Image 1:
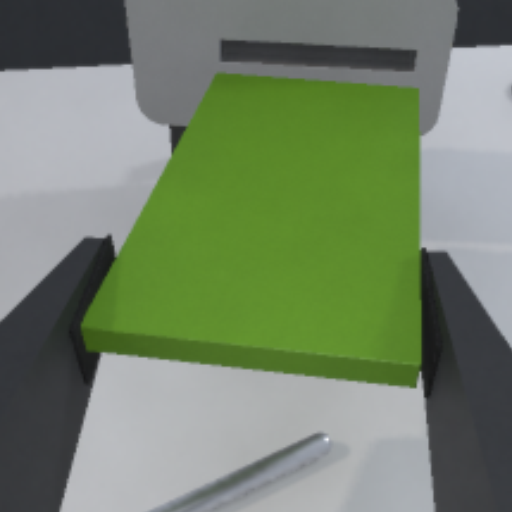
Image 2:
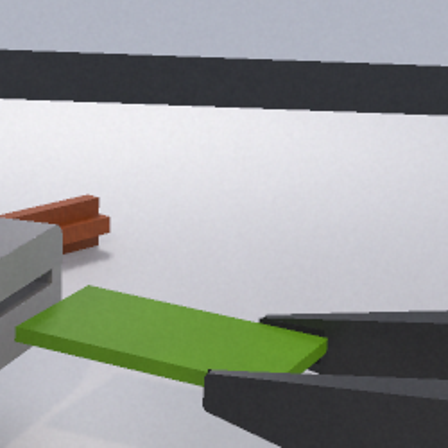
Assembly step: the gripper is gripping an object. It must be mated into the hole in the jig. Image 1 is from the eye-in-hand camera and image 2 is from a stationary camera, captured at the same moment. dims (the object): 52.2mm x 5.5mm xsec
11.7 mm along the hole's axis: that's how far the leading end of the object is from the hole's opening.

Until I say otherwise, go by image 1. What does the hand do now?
Swing the object's tail end 5.7 deg to the right and 2.5 deg nearer to the camera, pivoting on its leading end. Move the object 0.005 m nearer to the camera. Then push it straight in.

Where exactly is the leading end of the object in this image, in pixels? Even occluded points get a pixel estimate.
(316, 89)

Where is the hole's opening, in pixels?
(317, 56)

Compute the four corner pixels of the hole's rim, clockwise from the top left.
(219, 39), (417, 50), (414, 72), (220, 61)

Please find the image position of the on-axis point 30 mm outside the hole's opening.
(316, 101)

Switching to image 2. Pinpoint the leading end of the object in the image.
(52, 312)

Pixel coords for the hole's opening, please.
(22, 295)

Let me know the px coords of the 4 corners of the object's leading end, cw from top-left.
(15, 326), (87, 284), (87, 298), (14, 341)

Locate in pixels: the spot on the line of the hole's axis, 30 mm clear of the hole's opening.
(100, 306)

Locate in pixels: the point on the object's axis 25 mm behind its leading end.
(114, 326)

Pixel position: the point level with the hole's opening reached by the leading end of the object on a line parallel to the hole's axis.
(22, 307)

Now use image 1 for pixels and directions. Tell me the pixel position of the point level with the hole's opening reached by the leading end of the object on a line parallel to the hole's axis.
(316, 73)

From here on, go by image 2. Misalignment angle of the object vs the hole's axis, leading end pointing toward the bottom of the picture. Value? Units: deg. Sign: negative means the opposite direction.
-4.4

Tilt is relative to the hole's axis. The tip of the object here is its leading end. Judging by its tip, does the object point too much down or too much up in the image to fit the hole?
up

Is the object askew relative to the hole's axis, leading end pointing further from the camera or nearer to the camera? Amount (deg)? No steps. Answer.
4.4 deg further

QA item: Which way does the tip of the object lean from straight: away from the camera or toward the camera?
The tip leans 4.4° away from the camera.
